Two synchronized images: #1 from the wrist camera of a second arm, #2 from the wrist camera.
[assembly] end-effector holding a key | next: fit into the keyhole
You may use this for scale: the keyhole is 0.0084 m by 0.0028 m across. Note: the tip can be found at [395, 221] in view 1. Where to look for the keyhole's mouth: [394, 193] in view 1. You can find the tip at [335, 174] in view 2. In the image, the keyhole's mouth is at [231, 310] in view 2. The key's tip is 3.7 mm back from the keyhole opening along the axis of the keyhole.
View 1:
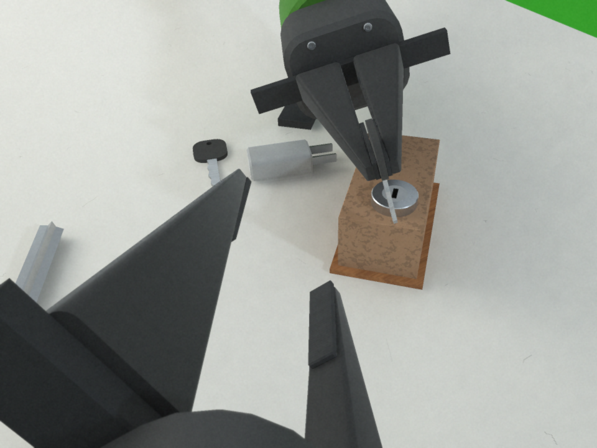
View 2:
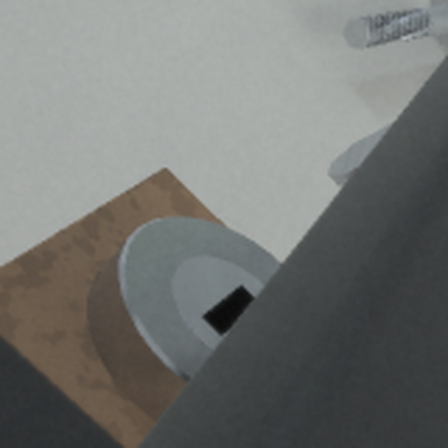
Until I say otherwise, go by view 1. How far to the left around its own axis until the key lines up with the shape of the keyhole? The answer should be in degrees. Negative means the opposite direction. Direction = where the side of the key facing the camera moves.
21
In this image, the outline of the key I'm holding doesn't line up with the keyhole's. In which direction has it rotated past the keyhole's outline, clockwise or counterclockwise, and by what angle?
Counterclockwise, 21°.
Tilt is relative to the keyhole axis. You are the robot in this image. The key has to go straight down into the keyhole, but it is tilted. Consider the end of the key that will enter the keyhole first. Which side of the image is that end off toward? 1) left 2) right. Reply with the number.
2
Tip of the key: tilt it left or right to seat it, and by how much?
Left by 15°
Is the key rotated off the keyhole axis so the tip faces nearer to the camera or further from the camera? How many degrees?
0°
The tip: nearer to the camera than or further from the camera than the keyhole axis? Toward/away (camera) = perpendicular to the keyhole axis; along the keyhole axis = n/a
nearer
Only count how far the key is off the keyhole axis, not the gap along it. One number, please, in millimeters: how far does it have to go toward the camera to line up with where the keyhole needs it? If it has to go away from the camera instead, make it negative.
-26.8 mm
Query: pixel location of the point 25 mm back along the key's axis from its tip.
[385, 182]
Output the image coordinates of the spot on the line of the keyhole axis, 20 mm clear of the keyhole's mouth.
[397, 162]
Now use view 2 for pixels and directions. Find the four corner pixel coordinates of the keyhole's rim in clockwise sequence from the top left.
[200, 316], [241, 284], [260, 303], [221, 336]
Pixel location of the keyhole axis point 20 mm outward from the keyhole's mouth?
[349, 178]
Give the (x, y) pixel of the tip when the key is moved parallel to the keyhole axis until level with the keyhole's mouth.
[316, 195]
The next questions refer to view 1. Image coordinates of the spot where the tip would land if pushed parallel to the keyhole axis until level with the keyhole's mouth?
[394, 227]
